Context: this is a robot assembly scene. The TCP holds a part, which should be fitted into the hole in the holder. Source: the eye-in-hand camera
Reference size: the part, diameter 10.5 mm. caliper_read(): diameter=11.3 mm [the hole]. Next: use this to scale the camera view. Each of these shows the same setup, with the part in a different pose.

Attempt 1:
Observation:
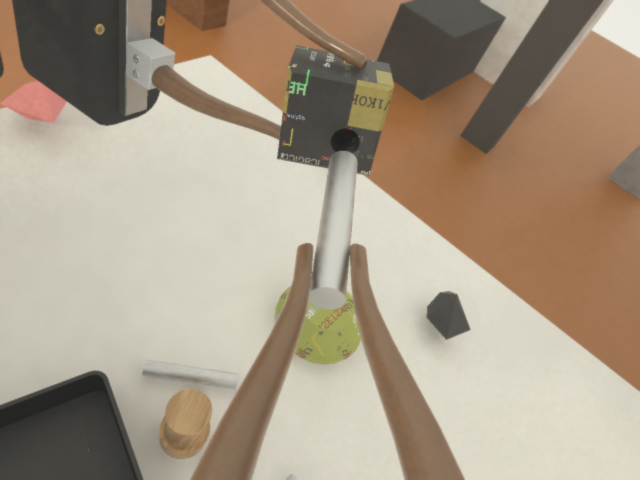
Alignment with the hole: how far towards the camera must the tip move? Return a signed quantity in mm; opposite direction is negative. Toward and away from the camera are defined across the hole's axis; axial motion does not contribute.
3.0
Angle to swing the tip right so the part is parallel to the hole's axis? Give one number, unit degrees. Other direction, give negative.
-3
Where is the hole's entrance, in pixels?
(345, 142)
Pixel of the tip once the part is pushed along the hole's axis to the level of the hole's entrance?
(343, 149)
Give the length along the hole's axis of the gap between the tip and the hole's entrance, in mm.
11.0 mm

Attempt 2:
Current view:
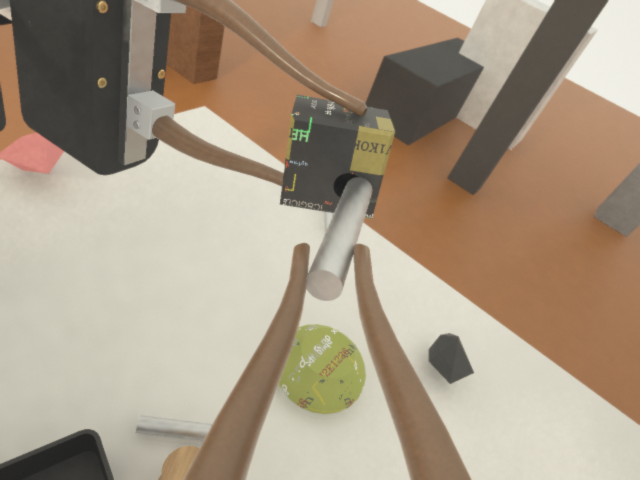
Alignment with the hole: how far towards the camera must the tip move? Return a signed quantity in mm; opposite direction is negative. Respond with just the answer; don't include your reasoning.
1.0
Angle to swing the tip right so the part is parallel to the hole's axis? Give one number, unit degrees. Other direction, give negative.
-11
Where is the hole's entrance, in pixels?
(347, 186)
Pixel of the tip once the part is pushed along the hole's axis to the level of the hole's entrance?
(358, 187)
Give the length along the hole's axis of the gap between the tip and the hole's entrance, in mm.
1.7 mm

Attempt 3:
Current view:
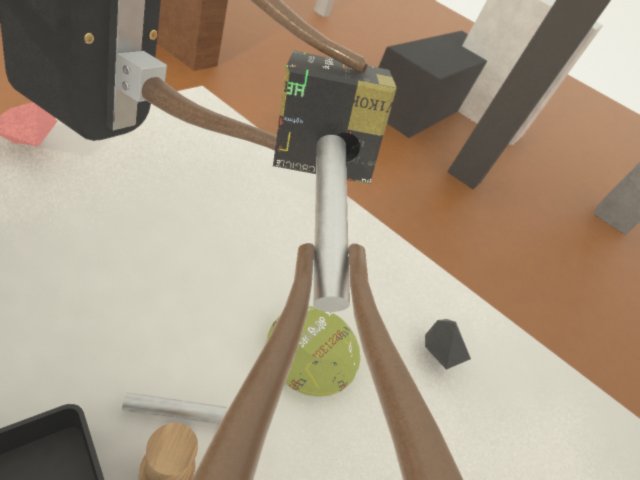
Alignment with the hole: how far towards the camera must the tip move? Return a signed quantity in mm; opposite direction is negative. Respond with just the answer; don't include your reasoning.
-2.0
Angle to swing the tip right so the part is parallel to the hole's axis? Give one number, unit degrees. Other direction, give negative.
1
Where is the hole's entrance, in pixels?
(345, 147)
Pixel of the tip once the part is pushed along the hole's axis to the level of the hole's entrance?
(331, 142)
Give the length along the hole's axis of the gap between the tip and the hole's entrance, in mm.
3.6 mm

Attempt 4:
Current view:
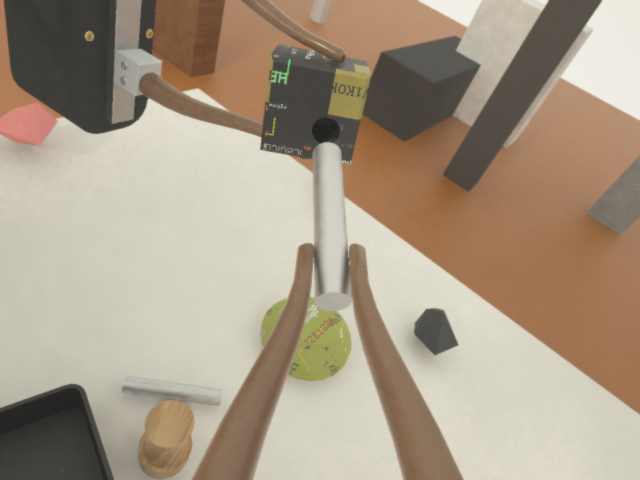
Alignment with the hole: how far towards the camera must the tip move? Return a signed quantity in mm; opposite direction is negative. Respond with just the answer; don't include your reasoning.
2.0
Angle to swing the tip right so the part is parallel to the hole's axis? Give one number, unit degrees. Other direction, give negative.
3
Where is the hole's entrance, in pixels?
(325, 131)
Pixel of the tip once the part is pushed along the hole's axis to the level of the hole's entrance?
(327, 136)
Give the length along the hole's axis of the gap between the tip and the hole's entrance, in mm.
19.4 mm

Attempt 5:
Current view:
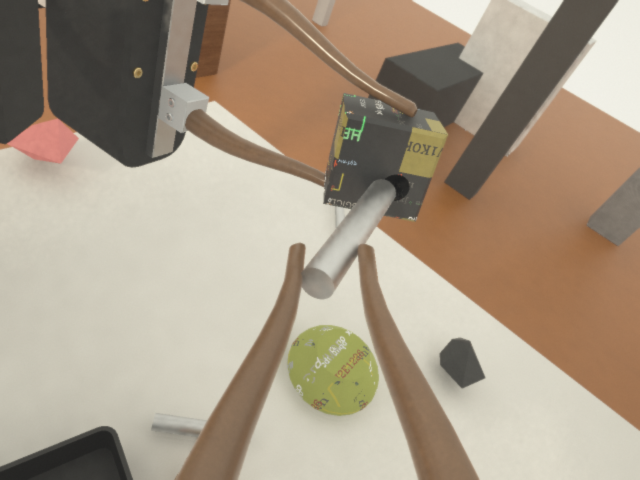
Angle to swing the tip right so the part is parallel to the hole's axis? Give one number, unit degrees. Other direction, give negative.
-21
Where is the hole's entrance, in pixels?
(395, 187)
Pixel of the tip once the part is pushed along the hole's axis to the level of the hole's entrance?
(381, 189)
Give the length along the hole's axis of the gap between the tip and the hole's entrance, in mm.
2.1 mm

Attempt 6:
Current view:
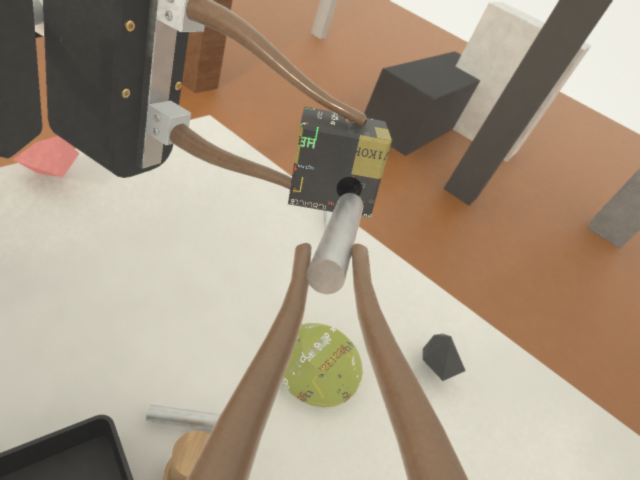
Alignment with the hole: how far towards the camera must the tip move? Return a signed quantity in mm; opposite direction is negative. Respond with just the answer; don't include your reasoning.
-1.8
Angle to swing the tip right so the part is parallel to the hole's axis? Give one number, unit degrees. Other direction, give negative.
-7
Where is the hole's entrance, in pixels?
(349, 188)
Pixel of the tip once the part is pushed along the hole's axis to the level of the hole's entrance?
(348, 184)
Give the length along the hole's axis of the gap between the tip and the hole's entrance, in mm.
20.4 mm

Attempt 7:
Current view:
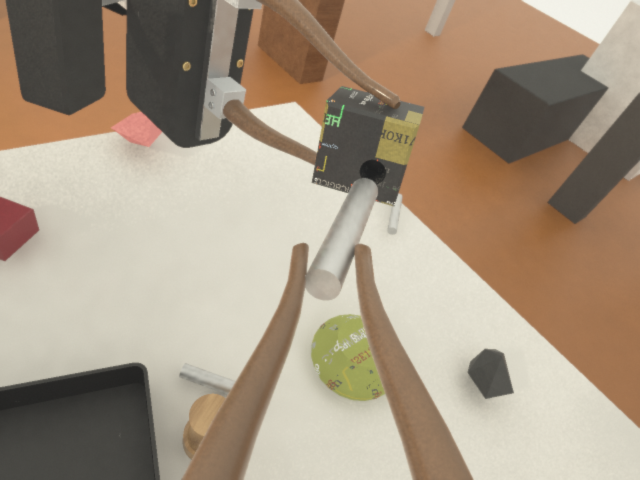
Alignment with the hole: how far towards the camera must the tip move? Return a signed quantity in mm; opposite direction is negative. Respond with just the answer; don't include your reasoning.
0.0
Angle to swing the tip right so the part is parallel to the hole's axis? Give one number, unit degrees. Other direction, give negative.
0
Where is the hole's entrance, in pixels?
(372, 172)
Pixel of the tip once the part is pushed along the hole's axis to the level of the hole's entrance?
(372, 172)
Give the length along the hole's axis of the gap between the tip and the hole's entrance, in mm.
18.8 mm

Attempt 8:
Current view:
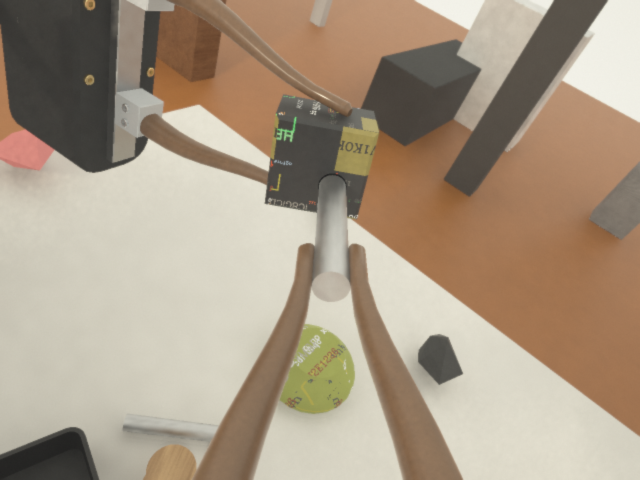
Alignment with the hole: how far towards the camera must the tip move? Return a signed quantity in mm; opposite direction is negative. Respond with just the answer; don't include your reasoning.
0.0
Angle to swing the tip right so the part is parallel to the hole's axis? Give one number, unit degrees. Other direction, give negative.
0
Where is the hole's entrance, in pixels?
(332, 186)
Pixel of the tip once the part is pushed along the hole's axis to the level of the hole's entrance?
(332, 186)
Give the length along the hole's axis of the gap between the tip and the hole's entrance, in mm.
0.9 mm
